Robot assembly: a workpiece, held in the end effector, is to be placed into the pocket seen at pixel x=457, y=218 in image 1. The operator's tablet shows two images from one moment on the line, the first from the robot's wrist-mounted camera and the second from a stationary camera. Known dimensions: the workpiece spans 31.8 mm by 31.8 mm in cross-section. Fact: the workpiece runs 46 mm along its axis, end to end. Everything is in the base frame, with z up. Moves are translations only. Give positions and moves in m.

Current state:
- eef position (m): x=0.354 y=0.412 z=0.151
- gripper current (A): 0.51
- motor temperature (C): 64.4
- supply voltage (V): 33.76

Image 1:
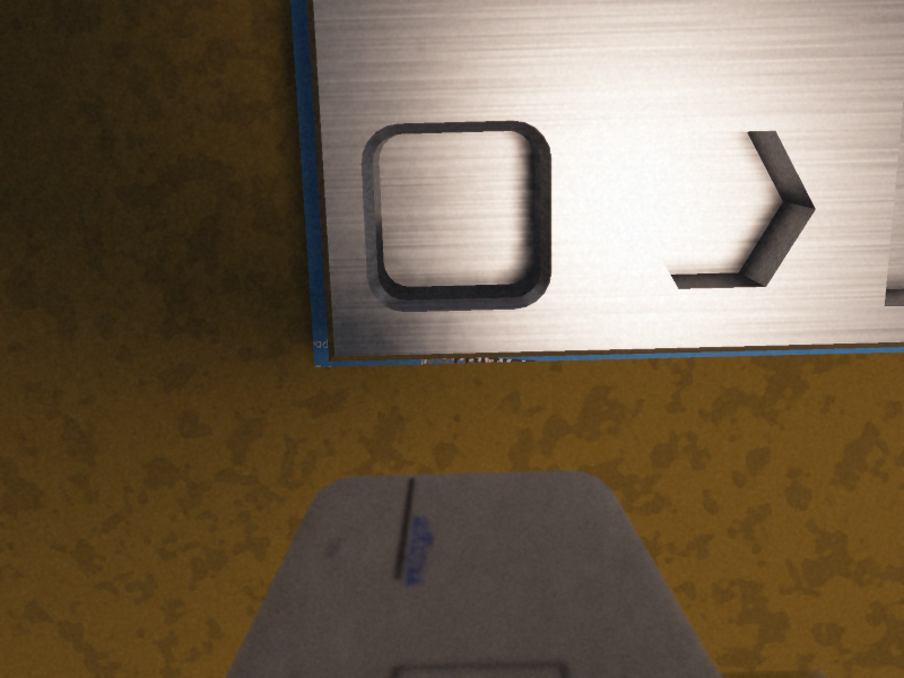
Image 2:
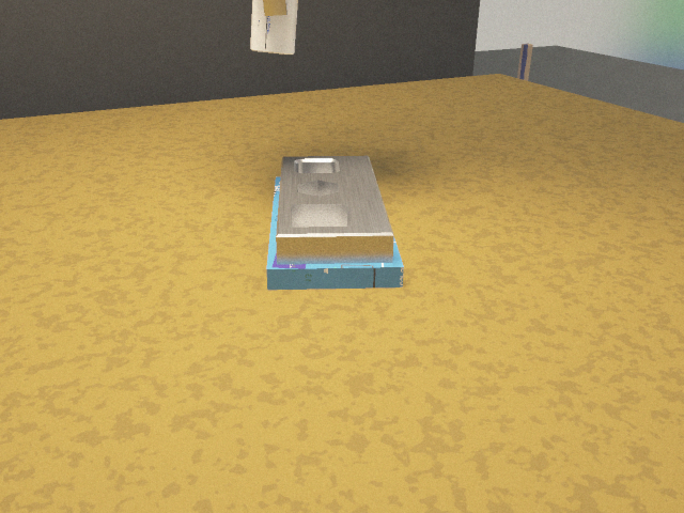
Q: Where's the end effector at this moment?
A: x=0.354 y=0.412 z=0.151
